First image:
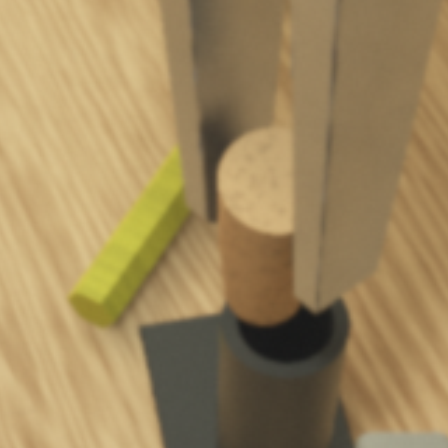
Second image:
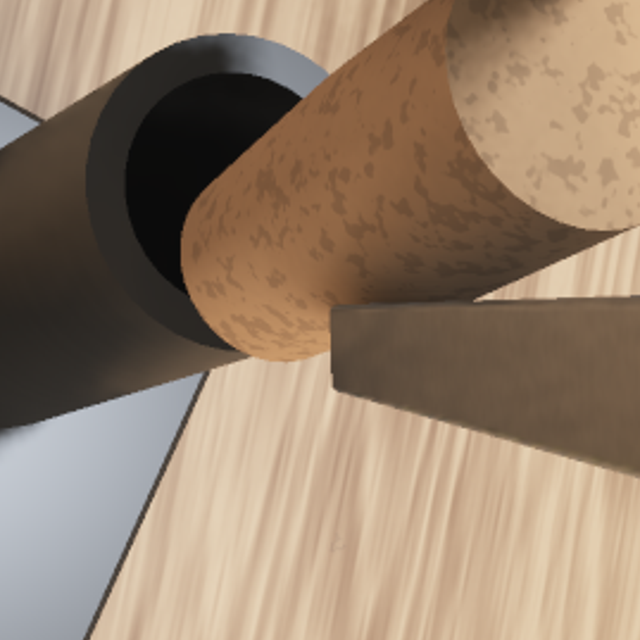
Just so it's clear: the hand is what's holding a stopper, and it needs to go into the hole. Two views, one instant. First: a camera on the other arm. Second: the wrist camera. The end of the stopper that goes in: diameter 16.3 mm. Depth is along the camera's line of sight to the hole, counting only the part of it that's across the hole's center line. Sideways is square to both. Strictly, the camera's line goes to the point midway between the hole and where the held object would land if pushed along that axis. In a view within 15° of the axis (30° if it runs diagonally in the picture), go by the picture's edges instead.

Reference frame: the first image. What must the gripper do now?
Swing the stopper's rear end 9 deg away from the camera, pivoting on its tip. Move the stopper 4.2 mm right and 3.6 mm toward the camera. Then guide it straight in.
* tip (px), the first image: (263, 287)
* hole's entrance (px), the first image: (285, 321)
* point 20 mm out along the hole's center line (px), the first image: (293, 253)
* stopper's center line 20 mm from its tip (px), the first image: (270, 234)
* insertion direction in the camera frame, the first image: [0.01, 0.57, 0.82]
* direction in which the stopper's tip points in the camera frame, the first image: [0.00, 0.43, 0.90]
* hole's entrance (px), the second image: (240, 191)
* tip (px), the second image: (272, 264)
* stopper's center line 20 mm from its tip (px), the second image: (421, 175)
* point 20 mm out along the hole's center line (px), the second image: (359, 138)
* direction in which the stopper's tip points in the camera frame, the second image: [-0.53, 0.25, 0.81]
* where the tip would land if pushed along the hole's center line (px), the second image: (250, 272)
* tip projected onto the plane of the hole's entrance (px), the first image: (262, 300)

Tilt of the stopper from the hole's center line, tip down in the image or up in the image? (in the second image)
down
